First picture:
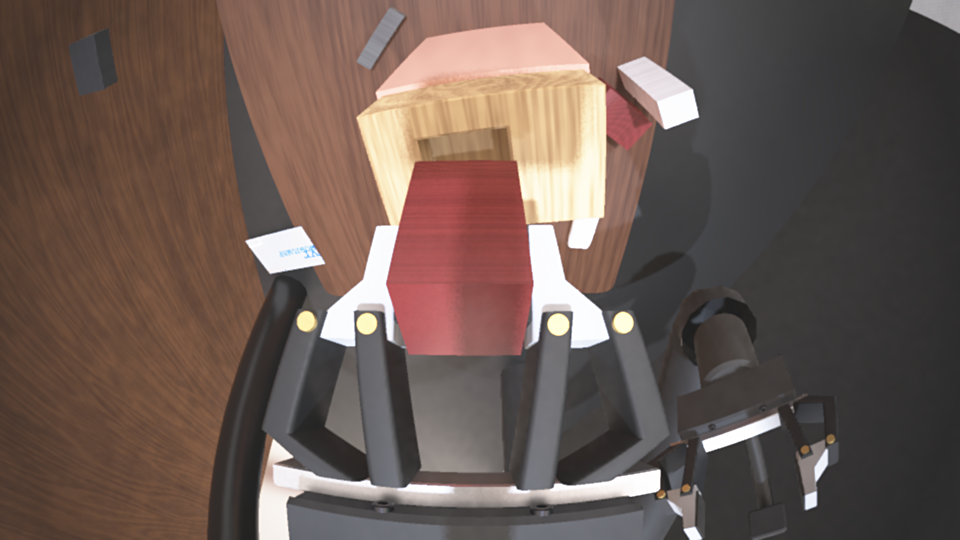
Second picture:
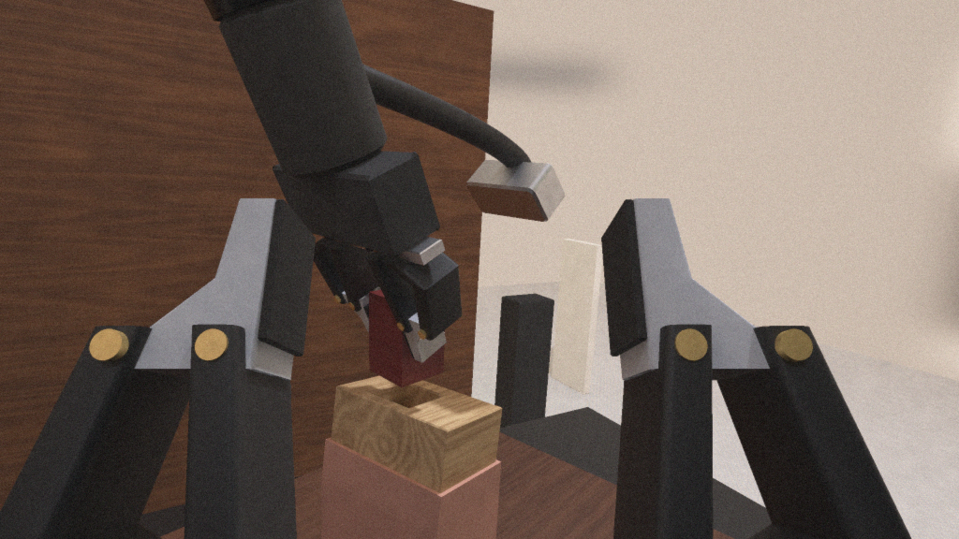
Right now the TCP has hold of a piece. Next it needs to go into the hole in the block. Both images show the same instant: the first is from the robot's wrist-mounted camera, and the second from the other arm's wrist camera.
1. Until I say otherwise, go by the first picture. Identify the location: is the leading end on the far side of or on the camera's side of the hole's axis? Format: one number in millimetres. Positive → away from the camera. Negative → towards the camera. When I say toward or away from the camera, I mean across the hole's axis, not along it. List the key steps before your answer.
The first picture: leading end at (466, 200), hole at (468, 174)
The second picture: leading end at (406, 371), hole at (407, 393)
Let g be the gap along the axis, d the offset away from the first picture's camera, and s the offset to the right in the first picture
s ≈ 0.7 mm
In the first picture it looks 7.6 mm out along the axis: 0.43 g + 0.9 d - 0.01 s = 7.6
In the second picture it looks 11.5 mm out along the axis: 0.95 g - 0.18 d - 0.28 s = 11.5
Solving: g = 12.8 mm, d = 2.4 mm
So: 2.4

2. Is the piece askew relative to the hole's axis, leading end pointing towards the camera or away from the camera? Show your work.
If it were straight, the piece would be seen about 29° from end-on
It's seen about 38° from end-on
Its rear end leans 38 - 29 = 9° away from the camera, so its leading end points towards the camera
So: Towards

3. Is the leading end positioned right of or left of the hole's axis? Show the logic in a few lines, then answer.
Leading end at (466, 200), hole at (468, 174)
Gap along the axis ≈ 12.8 mm
Pushed straight in, it lands at (469, 181)
Its miss has a component of 2.2 px right
Scale that way ≈ 3.08 px/mm
Offset = 2.2 / 3.08 = 0.7 mm
So: Right

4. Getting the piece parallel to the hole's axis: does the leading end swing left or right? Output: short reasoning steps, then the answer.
Leading end at (466, 200)
30 mm back along its center line: (463, 277)
If it were straight, that would be at (457, 264)
The difference has a component of 7.8 px right
At about 4.28 px/mm, that's 7.8 / 4.28 = 1.8 mm
Its rear end leans asin(1.8 / 30) = 3° that way, so its leading end points left
So: Right

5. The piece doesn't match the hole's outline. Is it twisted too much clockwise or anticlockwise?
clockwise

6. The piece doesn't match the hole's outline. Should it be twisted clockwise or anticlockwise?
anticlockwise
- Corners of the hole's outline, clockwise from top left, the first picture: (416, 141), (506, 128), (516, 207), (435, 216)
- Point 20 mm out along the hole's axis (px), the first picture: (463, 205)
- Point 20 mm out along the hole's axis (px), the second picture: (410, 357)
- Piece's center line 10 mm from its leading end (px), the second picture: (406, 353)
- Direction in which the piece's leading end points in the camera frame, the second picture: [-0.04, 0.98, 0.21]
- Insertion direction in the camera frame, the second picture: [-0.11, 0.99, 0.08]
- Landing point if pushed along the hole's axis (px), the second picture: (403, 394)

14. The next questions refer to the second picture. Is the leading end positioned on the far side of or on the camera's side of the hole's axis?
Camera's side

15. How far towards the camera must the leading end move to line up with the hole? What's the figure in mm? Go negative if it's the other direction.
-1.9

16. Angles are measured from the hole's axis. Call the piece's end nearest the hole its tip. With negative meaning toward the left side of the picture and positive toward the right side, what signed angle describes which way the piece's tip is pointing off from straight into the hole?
+5°
